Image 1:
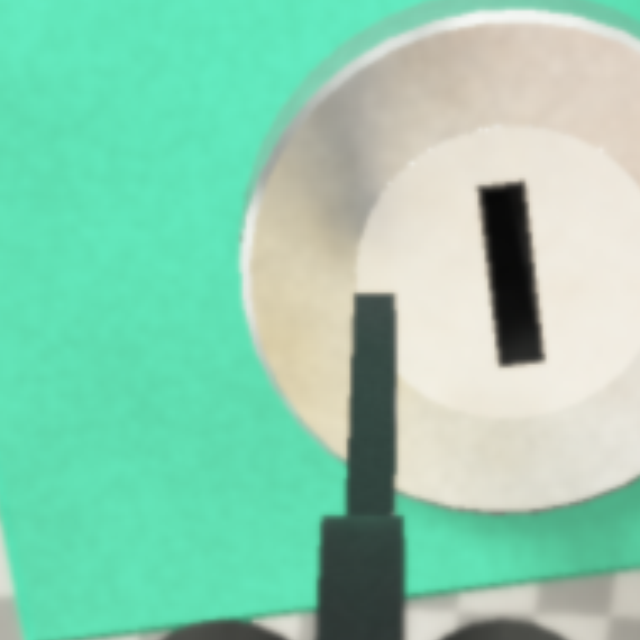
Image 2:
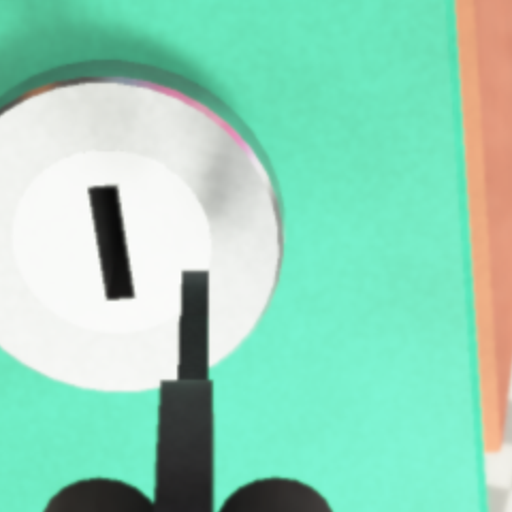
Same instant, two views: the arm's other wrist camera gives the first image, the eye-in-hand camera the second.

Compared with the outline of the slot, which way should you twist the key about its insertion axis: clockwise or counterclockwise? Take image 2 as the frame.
Twist it counterclockwise.
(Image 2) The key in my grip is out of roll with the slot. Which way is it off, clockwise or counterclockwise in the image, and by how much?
Clockwise, by 7°.
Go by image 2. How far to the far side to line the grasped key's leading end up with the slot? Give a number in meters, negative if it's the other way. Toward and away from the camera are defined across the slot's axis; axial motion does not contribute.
0.0018
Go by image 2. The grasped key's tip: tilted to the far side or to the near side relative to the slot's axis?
far side
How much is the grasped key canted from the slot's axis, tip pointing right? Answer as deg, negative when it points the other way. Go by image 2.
-3
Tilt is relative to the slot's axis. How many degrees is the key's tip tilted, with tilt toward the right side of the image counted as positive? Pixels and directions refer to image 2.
-3°
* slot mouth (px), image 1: (511, 275)
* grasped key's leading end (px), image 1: (376, 357)
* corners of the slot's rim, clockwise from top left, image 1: (476, 185), (525, 179), (545, 361), (498, 367)
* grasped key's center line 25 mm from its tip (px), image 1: (370, 619)
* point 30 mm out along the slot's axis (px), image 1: (567, 548)
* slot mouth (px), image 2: (111, 243)
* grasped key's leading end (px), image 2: (195, 286)
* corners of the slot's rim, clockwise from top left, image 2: (86, 186), (118, 183), (136, 298), (105, 301)
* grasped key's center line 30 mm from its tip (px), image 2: (190, 489)
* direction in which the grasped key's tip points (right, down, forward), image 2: [-0.05, -0.50, 0.86]
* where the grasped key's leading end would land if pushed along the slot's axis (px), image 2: (202, 238)
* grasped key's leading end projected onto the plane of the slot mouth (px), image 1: (369, 288)
